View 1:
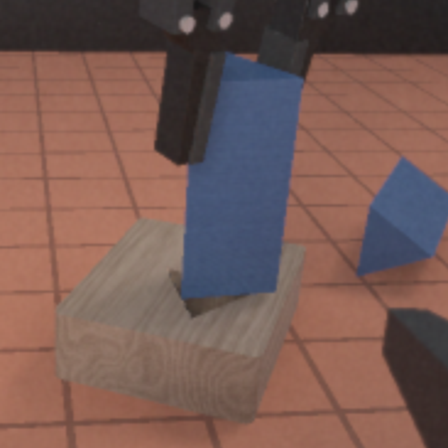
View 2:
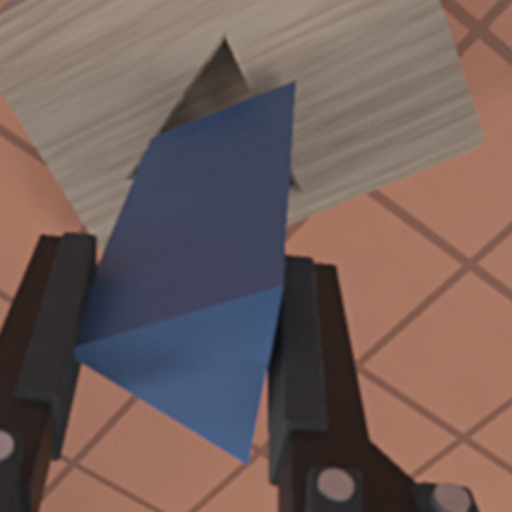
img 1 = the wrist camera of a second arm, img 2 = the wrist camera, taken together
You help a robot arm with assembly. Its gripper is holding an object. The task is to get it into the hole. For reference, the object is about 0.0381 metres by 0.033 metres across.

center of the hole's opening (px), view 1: (209, 288)
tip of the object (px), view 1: (222, 280)
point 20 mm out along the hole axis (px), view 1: (213, 243)
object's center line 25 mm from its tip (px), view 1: (226, 225)
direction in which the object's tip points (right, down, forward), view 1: [0.00, 0.84, 0.55]
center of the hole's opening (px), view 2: (217, 137)
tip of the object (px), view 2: (238, 149)
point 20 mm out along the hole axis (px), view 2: (215, 169)
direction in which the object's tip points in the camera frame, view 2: [0.16, -0.56, 0.81]
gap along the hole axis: 2.7 mm
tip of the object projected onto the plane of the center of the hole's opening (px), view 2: (238, 145)
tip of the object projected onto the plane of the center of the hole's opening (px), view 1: (221, 286)
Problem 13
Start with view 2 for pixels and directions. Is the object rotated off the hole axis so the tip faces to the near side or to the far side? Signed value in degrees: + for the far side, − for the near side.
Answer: -2
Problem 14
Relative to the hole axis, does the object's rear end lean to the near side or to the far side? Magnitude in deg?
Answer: 2° to the far side
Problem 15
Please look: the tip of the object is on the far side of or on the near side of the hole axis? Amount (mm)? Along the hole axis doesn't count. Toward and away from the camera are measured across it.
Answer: 1.9 mm to the far side
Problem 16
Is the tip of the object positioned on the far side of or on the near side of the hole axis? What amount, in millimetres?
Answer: 1.9 mm to the far side
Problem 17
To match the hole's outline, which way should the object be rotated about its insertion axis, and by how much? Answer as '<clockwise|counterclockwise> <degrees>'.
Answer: counterclockwise 32
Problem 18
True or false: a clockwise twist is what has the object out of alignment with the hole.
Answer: True
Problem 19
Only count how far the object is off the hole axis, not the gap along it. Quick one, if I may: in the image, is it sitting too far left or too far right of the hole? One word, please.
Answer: right
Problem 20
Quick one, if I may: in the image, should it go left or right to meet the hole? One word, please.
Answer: left
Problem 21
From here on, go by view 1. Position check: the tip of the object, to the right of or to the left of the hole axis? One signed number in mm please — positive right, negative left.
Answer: +4.9
